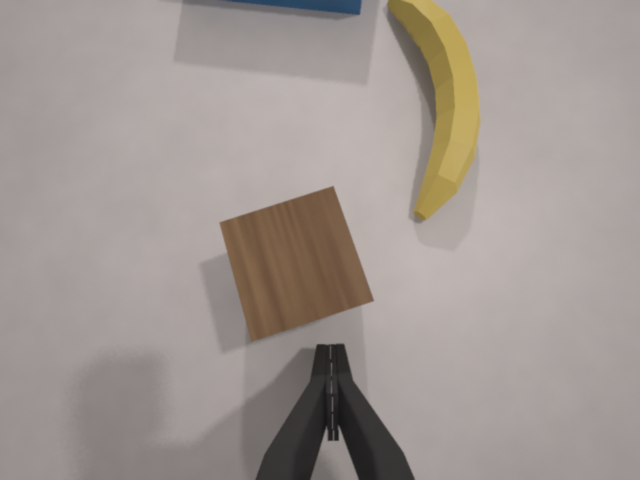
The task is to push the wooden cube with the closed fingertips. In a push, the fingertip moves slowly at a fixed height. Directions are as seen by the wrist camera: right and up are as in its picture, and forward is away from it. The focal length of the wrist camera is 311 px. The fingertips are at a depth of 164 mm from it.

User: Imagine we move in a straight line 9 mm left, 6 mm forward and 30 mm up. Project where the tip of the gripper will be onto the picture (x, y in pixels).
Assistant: (313, 304)

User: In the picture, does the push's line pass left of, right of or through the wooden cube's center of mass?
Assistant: Through it

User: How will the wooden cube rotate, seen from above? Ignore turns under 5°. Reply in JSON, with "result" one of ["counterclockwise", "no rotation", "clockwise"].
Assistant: {"result": "no rotation"}

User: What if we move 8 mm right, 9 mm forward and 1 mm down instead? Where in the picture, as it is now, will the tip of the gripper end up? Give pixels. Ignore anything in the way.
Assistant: (344, 359)

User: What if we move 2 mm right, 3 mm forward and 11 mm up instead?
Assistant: (333, 342)

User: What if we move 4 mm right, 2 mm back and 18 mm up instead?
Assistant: (339, 330)

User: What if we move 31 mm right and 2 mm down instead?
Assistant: (390, 367)
